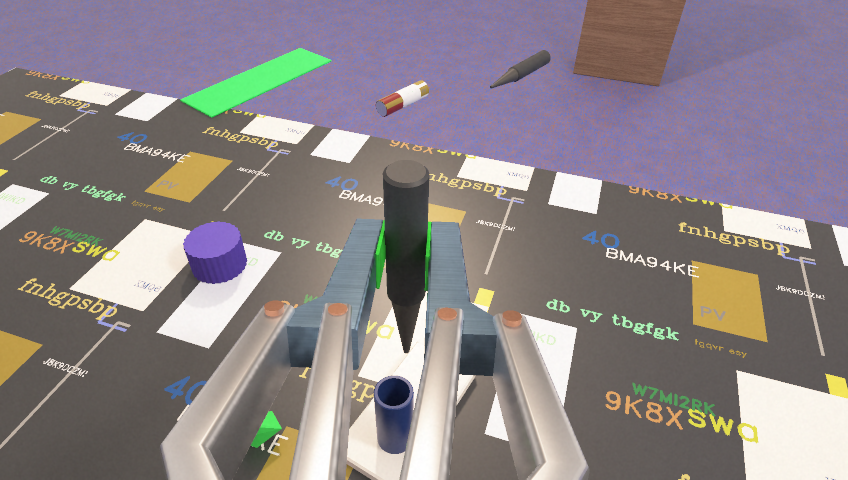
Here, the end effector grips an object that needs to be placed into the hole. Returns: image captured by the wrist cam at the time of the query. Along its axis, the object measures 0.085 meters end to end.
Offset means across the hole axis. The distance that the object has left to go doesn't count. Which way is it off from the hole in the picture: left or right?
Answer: Right

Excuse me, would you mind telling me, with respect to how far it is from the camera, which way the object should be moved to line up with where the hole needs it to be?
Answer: Nearer the camera
